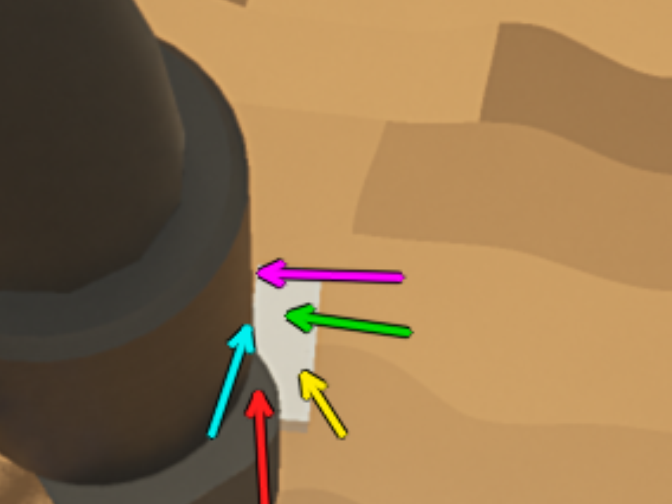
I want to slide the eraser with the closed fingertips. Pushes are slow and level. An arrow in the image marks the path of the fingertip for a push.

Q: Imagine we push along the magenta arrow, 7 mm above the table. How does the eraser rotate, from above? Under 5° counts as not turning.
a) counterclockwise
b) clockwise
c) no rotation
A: a
